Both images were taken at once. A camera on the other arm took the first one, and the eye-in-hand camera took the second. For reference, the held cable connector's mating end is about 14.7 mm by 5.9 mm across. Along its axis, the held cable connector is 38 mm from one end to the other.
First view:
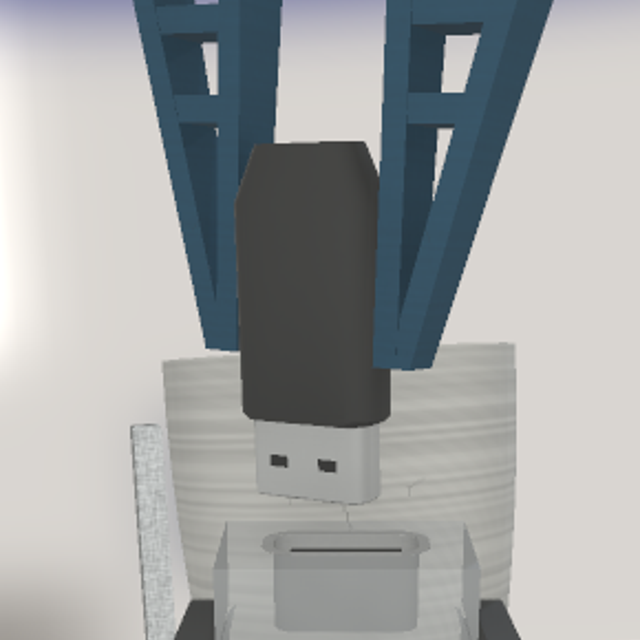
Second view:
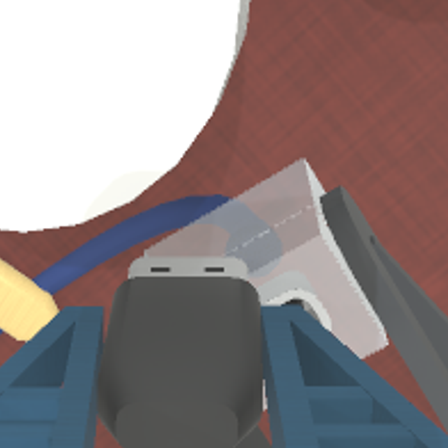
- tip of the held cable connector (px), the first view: (317, 494)
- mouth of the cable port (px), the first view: (346, 543)
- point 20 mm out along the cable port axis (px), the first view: (346, 353)
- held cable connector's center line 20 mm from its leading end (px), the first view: (313, 317)
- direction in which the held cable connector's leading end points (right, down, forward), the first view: [0.02, 0.96, 0.29]
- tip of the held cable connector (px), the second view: (188, 278)
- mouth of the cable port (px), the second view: (263, 340)
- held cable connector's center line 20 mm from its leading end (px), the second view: (183, 349)
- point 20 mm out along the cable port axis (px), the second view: (270, 417)
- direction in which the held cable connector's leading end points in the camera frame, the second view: [0.09, -0.49, 0.87]
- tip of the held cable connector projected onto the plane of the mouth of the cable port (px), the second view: (188, 272)
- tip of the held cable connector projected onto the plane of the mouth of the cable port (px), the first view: (317, 510)
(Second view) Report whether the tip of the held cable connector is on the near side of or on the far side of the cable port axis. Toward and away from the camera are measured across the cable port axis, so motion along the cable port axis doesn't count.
near side
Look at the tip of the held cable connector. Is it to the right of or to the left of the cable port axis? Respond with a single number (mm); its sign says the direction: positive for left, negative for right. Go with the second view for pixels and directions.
8.9
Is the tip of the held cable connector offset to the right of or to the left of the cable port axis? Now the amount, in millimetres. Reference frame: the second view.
8.9 mm left
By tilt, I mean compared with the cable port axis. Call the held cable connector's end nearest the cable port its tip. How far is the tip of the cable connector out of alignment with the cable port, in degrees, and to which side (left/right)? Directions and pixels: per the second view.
2 degrees, right
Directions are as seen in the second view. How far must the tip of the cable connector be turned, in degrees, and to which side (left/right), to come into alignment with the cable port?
2 degrees, left
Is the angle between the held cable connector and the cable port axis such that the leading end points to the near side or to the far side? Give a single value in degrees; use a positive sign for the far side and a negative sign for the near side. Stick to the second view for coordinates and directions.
1
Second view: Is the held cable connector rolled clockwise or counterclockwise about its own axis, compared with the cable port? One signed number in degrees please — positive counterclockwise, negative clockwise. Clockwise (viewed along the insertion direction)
-32
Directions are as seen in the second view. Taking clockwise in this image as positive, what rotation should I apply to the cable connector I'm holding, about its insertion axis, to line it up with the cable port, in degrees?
-32°
